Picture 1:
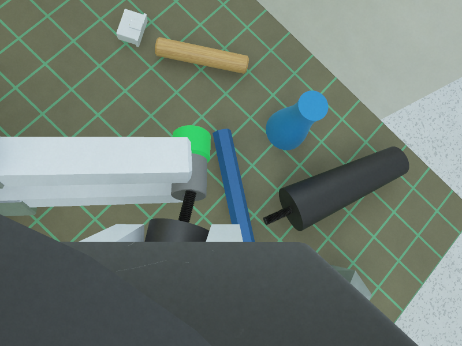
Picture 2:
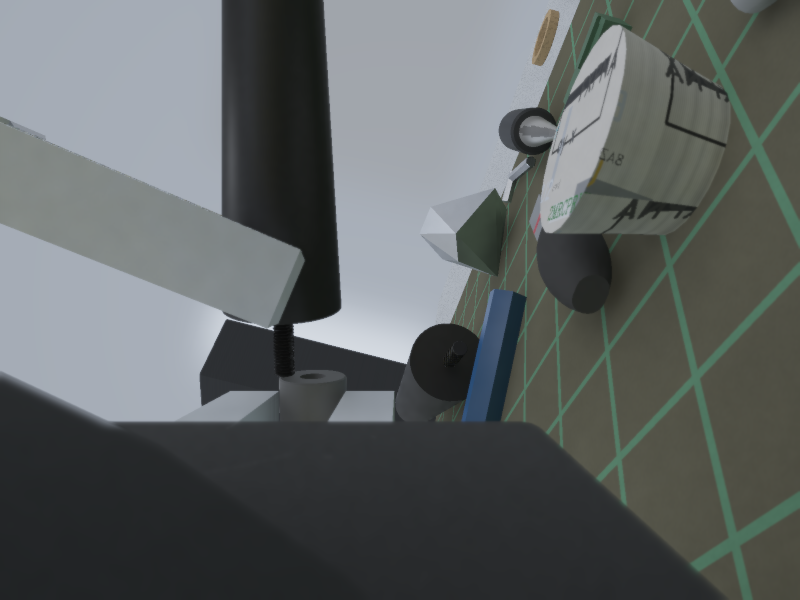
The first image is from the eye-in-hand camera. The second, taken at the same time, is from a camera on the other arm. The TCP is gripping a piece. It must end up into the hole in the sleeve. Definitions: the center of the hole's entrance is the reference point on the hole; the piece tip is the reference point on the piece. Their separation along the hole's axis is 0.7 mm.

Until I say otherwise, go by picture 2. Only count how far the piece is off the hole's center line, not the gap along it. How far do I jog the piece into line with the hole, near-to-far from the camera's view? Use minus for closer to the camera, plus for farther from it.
-2.2 mm
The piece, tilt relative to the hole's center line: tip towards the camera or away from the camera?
Away
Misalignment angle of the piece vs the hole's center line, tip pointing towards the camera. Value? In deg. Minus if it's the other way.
-11
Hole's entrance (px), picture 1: [188, 195]
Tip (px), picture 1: [191, 192]
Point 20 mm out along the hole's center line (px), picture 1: [186, 232]
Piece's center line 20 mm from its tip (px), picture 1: [181, 229]
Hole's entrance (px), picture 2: [312, 376]
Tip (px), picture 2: [284, 373]
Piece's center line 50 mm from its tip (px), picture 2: [279, 197]
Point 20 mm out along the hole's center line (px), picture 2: [311, 306]
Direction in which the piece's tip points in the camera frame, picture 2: [-0.02, 0.96, 0.27]
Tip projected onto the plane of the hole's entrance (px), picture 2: [284, 375]
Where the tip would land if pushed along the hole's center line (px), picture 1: [191, 190]
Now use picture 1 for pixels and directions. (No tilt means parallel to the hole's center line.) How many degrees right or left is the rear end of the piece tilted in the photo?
11° left.
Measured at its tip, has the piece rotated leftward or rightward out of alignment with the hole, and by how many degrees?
Rightward, 11°
